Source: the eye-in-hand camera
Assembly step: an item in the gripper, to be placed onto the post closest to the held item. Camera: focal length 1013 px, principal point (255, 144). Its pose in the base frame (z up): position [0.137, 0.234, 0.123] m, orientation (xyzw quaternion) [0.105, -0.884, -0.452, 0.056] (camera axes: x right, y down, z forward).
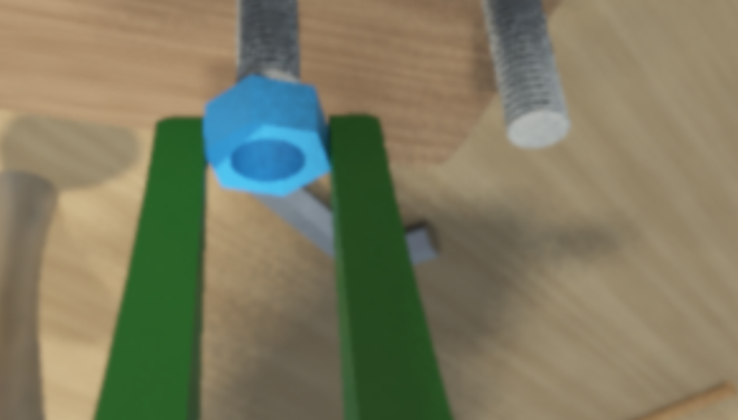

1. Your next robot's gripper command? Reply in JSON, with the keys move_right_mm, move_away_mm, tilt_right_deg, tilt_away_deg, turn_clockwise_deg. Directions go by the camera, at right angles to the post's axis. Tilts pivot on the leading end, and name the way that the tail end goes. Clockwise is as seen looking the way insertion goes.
{"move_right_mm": 0.2, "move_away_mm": 1.1, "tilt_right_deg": 0, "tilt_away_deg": 0, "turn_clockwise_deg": 0}
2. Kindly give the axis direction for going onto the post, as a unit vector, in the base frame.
[0.00, 0.00, -1.00]
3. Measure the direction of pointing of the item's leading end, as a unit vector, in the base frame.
[0.00, 0.00, -1.00]
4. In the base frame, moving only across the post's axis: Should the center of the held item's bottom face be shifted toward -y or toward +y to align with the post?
+y
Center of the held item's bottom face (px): (267, 112)
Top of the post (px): (268, 90)
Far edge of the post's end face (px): (268, 110)
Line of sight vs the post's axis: 51°
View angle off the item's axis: 52°
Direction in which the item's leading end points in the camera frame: [0.00, -0.81, 0.58]
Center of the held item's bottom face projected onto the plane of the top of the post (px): (266, 84)
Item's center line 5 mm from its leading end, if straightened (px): (267, 147)
